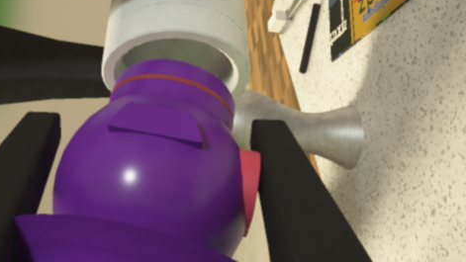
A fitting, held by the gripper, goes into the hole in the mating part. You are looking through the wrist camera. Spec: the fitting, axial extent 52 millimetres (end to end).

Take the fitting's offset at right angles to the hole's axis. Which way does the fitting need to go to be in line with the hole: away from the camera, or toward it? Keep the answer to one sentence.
It needs to go away from the camera.
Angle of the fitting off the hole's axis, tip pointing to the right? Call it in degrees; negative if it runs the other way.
9.9
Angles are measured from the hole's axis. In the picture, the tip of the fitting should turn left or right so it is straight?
left
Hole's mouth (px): (175, 77)
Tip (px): (175, 95)
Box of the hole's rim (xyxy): [117, 41, 234, 108]
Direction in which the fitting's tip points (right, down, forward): [0.19, -0.72, 0.66]
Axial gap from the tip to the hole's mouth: 7 mm
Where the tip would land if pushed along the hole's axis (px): (176, 69)
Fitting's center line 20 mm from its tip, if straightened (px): (172, 179)
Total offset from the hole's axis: 3 mm
